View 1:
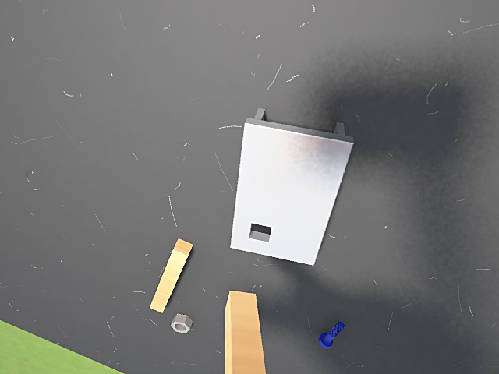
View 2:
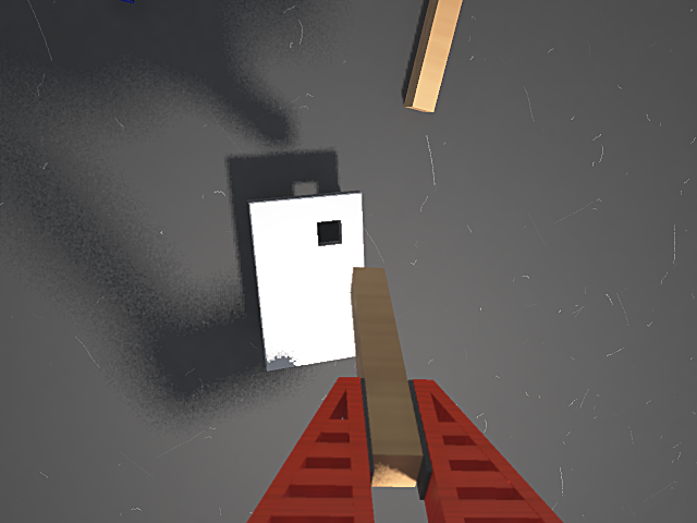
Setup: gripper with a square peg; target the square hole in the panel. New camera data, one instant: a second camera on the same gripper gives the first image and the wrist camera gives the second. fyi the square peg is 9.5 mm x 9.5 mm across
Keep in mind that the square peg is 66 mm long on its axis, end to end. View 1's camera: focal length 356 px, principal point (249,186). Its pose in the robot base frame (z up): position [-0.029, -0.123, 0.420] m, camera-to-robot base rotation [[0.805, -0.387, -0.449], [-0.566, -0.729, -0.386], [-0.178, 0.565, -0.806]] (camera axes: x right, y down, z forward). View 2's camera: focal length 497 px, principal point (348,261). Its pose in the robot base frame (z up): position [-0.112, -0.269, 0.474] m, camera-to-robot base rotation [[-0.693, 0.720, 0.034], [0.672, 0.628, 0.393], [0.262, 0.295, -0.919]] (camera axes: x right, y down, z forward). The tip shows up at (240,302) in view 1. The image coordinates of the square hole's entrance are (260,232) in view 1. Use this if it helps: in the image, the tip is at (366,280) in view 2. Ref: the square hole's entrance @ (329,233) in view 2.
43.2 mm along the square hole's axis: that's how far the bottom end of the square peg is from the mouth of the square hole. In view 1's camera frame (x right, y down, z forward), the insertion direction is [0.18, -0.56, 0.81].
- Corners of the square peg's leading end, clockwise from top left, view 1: (230,290), (255,293), (249,313), (224,310)
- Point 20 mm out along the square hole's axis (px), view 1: (252,264)
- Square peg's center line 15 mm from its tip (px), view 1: (242,334)
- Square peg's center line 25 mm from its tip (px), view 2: (374,333)
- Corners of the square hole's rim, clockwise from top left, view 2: (316,221), (341,219), (342,244), (317,246)
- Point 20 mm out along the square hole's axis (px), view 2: (342,247)
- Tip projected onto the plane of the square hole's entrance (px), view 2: (333,243)
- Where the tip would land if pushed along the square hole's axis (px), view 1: (258,225)
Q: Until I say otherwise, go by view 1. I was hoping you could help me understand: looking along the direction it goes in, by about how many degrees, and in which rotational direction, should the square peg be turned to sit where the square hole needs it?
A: 6° counterclockwise
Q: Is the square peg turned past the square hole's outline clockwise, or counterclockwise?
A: clockwise
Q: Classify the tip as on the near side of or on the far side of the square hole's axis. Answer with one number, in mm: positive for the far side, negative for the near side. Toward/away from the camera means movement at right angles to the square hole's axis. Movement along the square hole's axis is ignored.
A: -4.1
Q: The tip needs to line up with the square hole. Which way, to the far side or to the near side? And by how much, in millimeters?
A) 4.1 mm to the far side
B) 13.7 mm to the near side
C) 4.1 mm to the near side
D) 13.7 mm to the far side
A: A
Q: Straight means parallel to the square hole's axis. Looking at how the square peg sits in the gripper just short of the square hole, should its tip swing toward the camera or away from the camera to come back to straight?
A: Its tip should swing 14° toward the camera.
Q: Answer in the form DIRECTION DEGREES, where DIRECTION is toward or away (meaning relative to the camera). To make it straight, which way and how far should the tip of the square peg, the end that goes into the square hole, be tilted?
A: toward 14
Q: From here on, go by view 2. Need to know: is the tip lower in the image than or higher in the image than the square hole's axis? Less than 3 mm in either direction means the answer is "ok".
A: Lower
